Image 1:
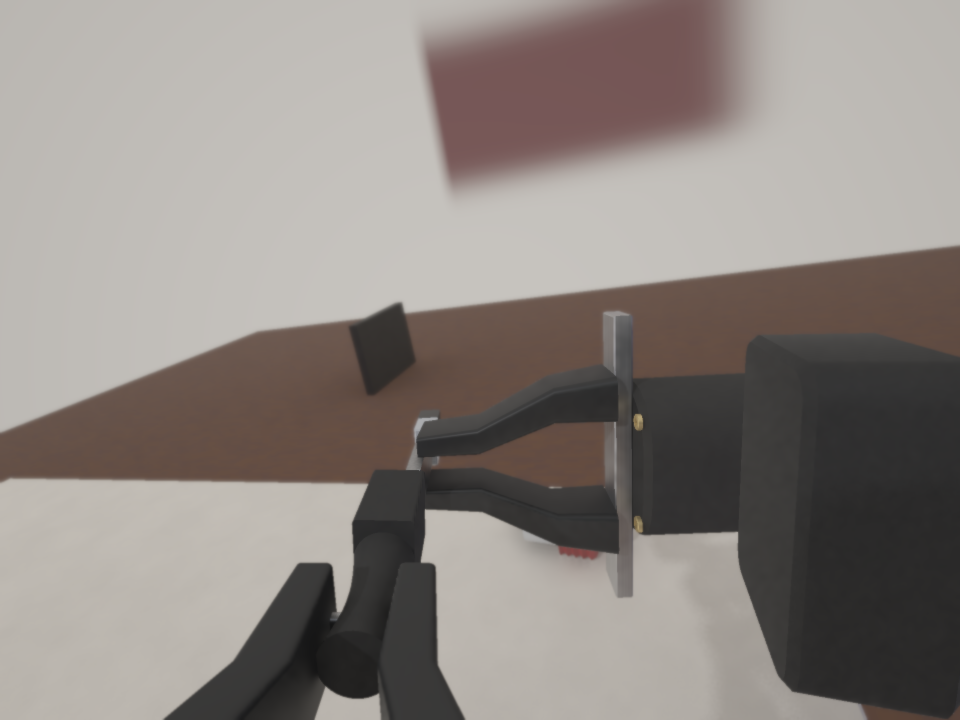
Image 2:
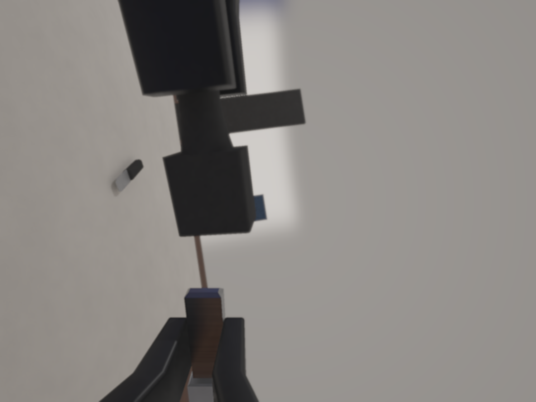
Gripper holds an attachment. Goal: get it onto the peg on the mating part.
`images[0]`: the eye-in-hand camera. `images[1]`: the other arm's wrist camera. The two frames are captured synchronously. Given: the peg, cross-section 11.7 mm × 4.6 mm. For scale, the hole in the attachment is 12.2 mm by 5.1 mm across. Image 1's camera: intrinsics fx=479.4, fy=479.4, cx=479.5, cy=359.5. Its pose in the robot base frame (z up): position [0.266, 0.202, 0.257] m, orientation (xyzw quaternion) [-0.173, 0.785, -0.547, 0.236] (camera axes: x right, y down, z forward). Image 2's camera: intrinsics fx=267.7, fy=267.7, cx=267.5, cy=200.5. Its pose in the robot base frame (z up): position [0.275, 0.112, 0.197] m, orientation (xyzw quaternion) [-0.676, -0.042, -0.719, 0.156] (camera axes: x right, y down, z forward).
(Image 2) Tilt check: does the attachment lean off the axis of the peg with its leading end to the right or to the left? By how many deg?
5.3° right
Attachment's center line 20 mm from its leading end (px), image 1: (385, 554)
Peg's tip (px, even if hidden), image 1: (414, 489)
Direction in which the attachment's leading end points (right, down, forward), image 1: [0.00, -0.27, 0.96]
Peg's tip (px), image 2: (204, 289)
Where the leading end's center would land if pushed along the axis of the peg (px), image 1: (410, 470)
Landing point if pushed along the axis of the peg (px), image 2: (223, 288)
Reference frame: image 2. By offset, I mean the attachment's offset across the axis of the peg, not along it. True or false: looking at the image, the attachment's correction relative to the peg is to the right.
False
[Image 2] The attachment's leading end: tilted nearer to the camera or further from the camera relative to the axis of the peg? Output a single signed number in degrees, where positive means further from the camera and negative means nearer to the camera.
-1.9
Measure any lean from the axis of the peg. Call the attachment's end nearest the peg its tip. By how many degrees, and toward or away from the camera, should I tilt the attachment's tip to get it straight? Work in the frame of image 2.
1.9 degrees, away from the camera.
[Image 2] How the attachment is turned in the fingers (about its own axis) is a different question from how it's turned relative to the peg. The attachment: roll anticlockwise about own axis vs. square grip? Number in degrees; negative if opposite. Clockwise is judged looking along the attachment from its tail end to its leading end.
-1.2
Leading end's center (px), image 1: (399, 504)
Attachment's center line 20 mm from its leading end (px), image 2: (209, 158)
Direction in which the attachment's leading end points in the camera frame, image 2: [0.10, 0.95, 0.29]
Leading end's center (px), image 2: (219, 226)
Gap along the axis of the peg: 22 mm
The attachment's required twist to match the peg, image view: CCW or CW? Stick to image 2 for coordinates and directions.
CCW
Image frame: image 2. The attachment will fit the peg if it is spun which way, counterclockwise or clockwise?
counterclockwise
